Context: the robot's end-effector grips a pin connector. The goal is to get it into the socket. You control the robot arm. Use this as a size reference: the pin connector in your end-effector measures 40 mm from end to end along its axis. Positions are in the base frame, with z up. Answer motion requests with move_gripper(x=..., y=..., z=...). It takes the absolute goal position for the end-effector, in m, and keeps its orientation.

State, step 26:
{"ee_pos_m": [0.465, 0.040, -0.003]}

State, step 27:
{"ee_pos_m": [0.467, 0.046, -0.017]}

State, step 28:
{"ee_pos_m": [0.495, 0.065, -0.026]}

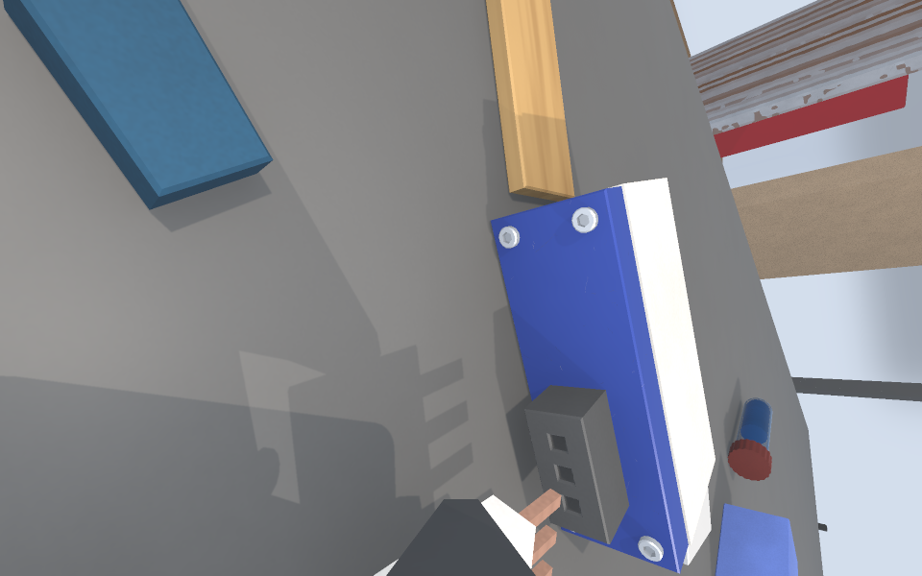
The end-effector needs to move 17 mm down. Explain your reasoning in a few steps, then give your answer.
Now at [0.495, 0.065, -0.026]
Move by [0.000, 0.000, -0.017]
x: 0.495 + 0.000 = 0.495
y: 0.065 + 0.000 = 0.065
z: -0.026 - 0.017 = -0.043
So: move_gripper(x=0.495, y=0.065, z=-0.043)
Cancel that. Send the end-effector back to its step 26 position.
move_gripper(x=0.465, y=0.040, z=-0.003)
